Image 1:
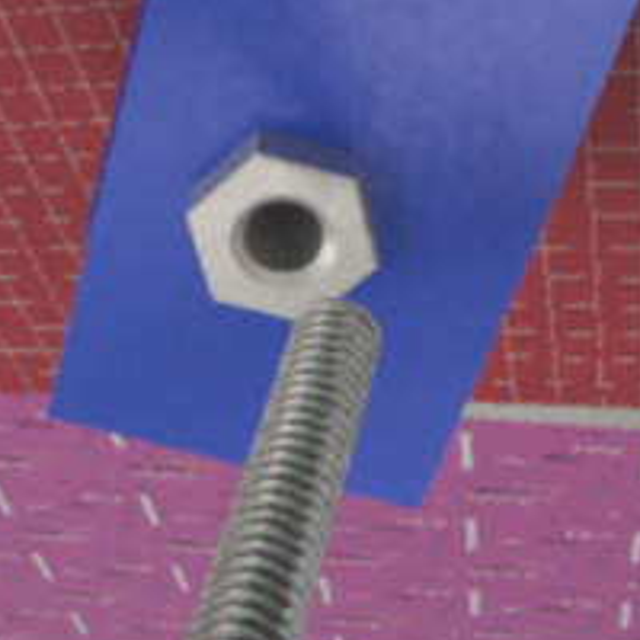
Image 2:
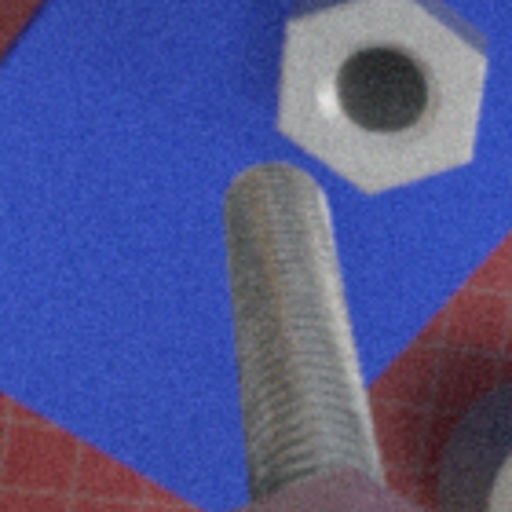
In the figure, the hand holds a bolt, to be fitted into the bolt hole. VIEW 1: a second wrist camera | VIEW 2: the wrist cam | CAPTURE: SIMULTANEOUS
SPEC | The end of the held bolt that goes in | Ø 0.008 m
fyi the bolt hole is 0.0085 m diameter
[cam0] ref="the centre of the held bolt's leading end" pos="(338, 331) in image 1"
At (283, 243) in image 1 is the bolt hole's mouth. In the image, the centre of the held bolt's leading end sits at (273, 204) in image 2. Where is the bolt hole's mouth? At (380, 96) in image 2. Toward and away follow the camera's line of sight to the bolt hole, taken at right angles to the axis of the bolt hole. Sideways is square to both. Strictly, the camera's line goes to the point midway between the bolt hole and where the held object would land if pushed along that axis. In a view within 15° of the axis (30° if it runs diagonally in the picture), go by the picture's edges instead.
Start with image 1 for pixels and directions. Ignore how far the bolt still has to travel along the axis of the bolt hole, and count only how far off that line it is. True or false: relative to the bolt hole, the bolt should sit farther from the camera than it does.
True
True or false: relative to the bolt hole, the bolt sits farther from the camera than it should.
False
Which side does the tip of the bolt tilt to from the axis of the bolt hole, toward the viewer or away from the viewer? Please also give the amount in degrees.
5 deg toward
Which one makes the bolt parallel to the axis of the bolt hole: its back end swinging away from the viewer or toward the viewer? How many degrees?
5 deg toward
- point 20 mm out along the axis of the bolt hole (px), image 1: (276, 349)
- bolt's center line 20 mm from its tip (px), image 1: (293, 480)
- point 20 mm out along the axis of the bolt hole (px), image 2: (358, 186)
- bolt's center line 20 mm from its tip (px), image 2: (291, 321)
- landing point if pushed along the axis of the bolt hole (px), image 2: (308, 103)
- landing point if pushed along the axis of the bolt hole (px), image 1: (338, 215)
